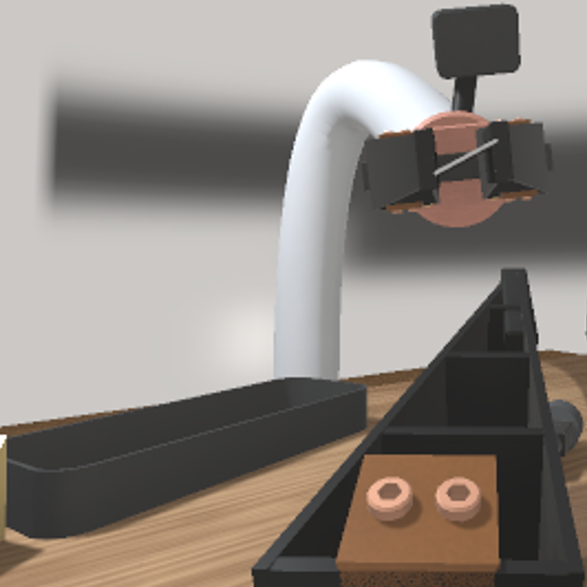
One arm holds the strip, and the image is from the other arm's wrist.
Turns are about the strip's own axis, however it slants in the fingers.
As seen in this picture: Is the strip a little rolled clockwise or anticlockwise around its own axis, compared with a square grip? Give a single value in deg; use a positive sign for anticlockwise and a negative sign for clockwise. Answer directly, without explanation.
+22.3

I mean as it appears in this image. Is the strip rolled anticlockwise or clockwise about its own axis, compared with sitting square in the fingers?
Anticlockwise

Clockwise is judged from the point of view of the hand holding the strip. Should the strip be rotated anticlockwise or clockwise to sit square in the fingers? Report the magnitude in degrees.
22.3° anticlockwise
